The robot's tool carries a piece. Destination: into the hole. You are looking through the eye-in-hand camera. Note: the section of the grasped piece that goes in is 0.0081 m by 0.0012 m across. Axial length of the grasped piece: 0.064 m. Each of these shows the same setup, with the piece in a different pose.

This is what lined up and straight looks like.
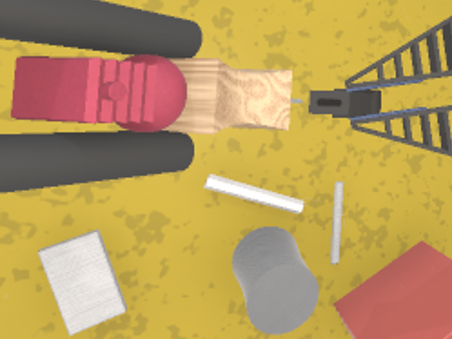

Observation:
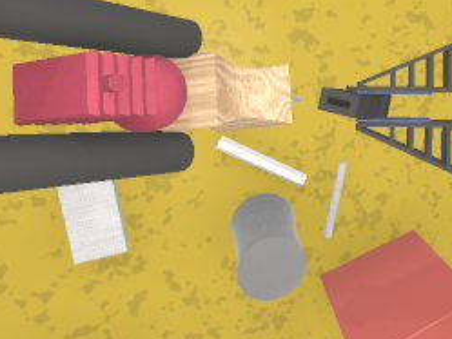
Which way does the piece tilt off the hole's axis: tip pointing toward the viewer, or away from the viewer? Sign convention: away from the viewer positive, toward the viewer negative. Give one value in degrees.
2
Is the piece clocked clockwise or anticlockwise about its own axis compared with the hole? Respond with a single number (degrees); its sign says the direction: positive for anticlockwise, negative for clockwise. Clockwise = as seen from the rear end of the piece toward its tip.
18
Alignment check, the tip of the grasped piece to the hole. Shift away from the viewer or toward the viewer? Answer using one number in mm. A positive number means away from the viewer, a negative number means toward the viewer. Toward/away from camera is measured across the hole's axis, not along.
0

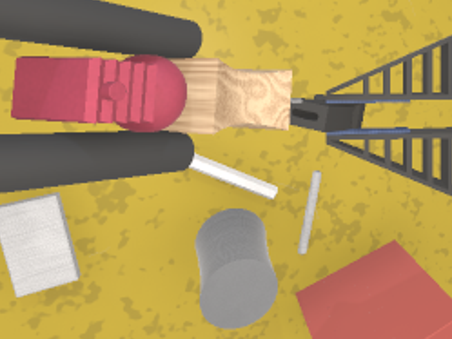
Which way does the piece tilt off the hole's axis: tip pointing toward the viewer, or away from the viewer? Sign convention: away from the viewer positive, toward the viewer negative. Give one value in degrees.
0
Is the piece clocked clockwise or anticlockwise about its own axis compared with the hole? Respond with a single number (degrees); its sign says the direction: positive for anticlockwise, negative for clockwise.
9
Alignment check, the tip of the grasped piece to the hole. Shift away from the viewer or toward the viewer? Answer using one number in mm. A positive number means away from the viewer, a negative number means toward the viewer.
1

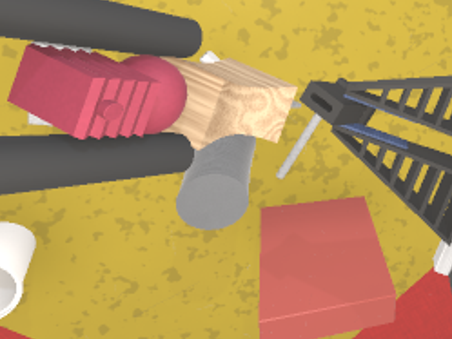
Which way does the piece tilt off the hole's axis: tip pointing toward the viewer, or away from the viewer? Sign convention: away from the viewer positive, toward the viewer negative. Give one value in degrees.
1
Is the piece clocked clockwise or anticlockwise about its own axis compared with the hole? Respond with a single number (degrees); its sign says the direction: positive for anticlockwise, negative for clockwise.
13
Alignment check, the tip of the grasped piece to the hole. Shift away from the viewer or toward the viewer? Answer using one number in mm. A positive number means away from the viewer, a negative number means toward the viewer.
1

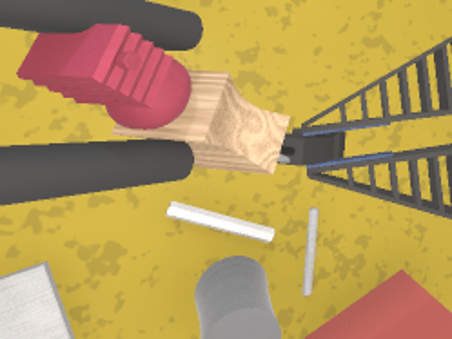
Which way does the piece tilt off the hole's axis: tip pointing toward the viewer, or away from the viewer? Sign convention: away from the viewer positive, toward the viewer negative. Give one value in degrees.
6
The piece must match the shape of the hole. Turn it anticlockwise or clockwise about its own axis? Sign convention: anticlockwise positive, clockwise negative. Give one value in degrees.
-1
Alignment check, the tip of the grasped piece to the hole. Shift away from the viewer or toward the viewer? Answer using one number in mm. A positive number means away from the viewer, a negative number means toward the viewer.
3

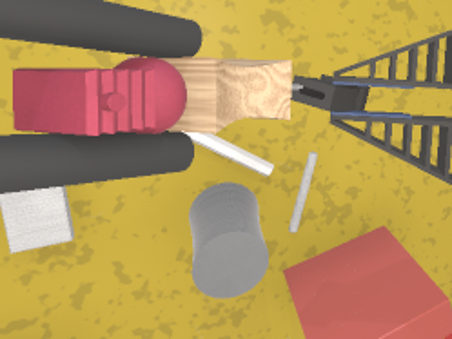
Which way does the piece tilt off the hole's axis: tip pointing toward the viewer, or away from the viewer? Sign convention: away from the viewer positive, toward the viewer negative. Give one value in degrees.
-1
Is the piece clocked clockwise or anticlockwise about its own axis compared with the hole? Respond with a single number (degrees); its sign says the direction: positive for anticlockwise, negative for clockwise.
13
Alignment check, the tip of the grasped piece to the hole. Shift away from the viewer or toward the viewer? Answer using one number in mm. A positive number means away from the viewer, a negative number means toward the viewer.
1

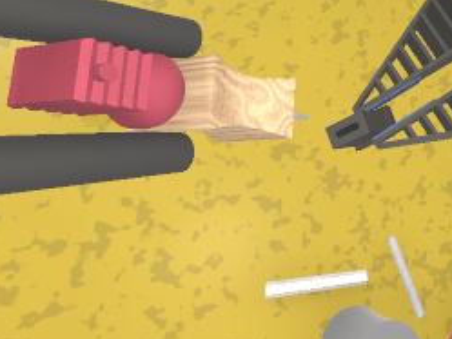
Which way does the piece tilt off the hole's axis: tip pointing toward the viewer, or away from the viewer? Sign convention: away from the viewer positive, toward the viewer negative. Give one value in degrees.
-3
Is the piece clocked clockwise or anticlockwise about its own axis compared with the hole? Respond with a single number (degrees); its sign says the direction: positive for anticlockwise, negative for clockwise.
-21
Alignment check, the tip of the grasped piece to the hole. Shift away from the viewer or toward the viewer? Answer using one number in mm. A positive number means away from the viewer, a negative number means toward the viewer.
-2

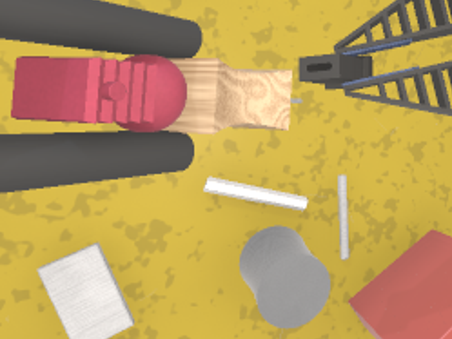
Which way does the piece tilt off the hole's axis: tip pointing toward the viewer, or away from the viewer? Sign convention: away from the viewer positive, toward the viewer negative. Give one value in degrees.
0
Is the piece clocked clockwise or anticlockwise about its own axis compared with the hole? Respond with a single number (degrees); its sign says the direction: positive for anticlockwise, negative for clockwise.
-6
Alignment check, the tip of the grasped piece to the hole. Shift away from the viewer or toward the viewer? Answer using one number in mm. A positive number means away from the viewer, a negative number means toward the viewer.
2
